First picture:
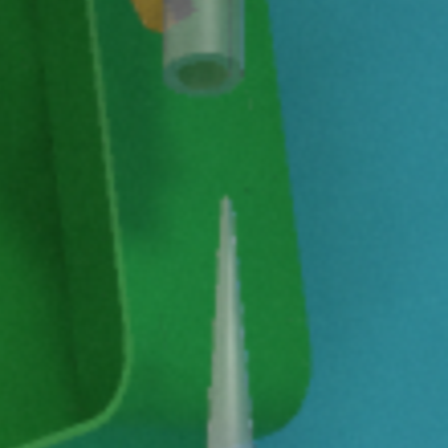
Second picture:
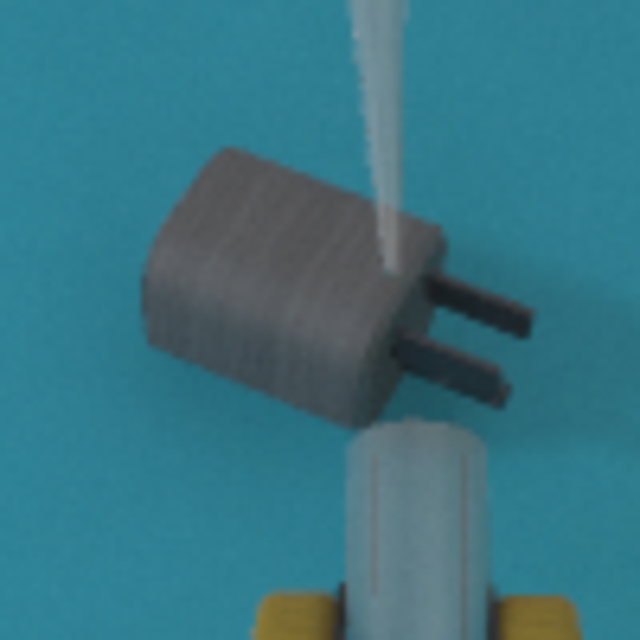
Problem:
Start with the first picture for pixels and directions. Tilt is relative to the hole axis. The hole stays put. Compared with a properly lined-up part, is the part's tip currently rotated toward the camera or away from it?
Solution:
The tip is rotated 4° away from the camera.
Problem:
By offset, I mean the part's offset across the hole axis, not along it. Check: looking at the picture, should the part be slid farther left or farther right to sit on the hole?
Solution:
Farther left
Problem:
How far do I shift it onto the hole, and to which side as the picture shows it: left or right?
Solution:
3.9 mm to the left
